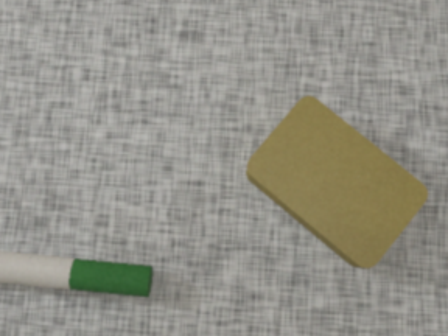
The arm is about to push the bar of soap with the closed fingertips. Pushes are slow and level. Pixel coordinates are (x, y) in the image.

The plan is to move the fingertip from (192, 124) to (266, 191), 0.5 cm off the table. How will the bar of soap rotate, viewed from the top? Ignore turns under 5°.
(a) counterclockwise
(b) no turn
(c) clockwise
a
